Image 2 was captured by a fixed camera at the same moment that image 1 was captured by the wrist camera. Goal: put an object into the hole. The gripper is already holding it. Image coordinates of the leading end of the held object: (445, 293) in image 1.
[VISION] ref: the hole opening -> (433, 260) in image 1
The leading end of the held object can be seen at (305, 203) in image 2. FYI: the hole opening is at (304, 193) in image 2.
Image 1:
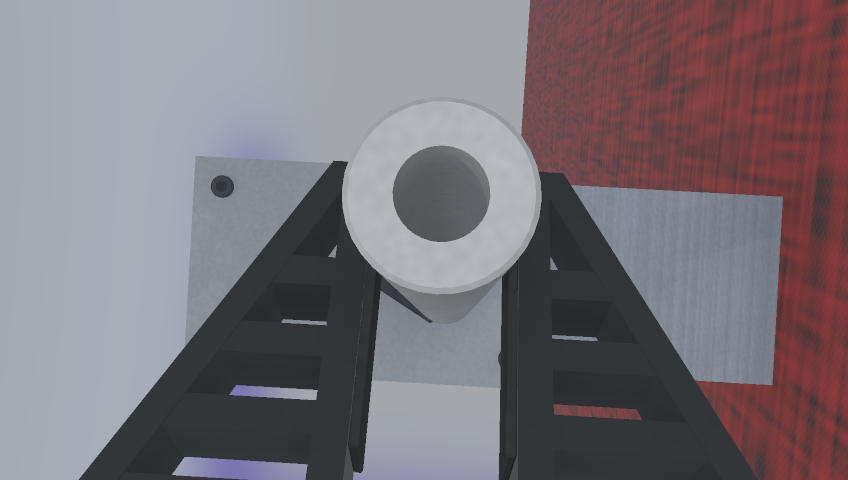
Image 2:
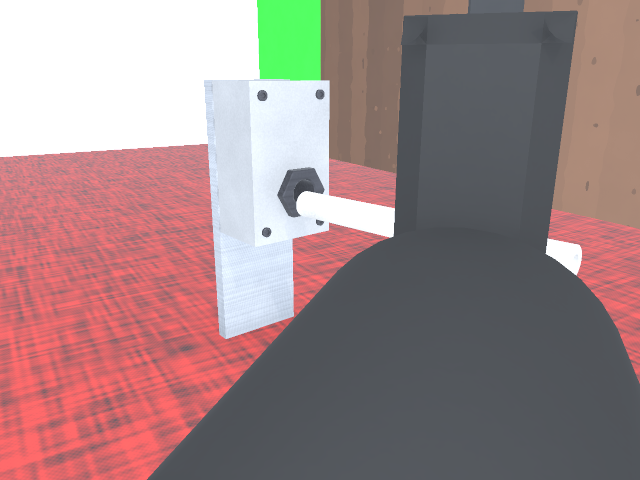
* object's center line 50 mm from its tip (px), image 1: (444, 272)
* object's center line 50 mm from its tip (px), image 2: (405, 225)
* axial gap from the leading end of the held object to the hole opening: 7.5 mm
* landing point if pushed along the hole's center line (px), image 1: (445, 291)
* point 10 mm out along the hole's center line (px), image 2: (319, 196)
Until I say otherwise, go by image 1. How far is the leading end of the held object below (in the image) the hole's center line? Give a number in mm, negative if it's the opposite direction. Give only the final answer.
5.6
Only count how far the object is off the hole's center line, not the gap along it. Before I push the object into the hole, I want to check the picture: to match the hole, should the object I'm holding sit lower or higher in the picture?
higher
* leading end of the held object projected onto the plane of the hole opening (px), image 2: (294, 200)
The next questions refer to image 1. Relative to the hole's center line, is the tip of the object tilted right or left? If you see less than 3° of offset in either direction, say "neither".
neither
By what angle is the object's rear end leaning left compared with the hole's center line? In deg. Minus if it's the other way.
0.0
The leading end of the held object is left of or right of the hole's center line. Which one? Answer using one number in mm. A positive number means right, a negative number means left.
2.2
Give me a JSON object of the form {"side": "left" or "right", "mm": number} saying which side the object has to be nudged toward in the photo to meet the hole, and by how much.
{"side": "left", "mm": 2.2}
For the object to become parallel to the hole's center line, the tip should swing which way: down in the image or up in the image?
up
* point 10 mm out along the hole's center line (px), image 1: (432, 261)
